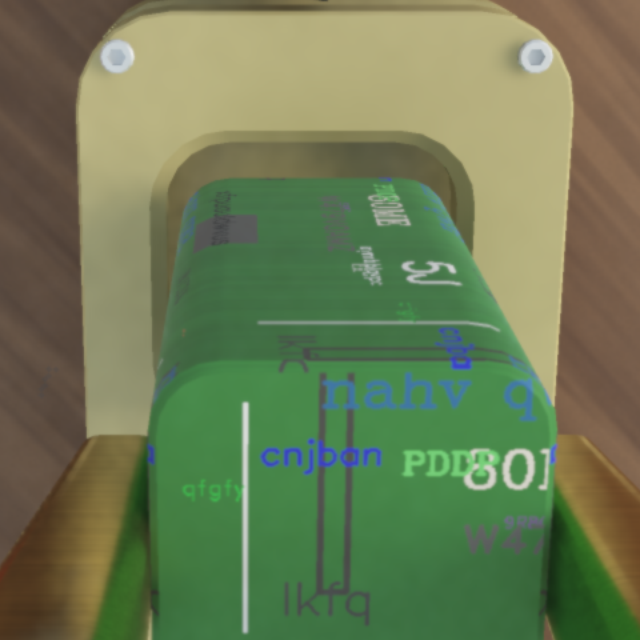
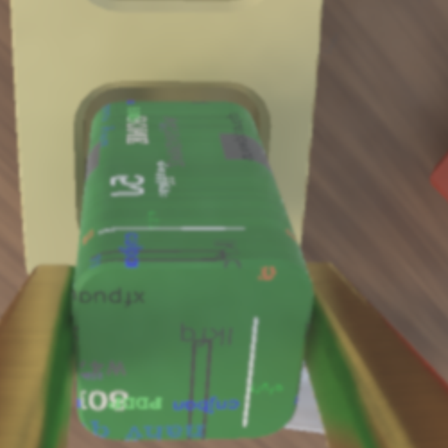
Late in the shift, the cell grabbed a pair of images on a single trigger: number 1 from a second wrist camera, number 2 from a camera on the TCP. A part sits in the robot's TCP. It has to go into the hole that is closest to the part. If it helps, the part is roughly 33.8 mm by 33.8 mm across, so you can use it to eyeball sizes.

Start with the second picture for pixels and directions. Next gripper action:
It's lined up and straight, so guide it straight in.
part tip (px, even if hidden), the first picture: (313, 303)
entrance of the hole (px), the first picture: (311, 287)
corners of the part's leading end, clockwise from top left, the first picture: (186, 182), (442, 182), (433, 418), (189, 418)
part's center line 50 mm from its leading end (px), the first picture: (340, 483)
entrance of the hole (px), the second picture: (171, 173)
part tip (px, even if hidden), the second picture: (172, 174)
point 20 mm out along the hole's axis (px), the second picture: (176, 217)
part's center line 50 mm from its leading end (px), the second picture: (186, 312)
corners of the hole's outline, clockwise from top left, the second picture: (81, 90), (264, 90), (252, 247), (85, 248)
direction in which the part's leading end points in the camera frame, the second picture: [0.00, -0.38, 0.93]
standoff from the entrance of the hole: 3.2 mm
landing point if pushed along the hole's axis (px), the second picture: (171, 168)
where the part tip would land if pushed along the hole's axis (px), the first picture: (311, 295)
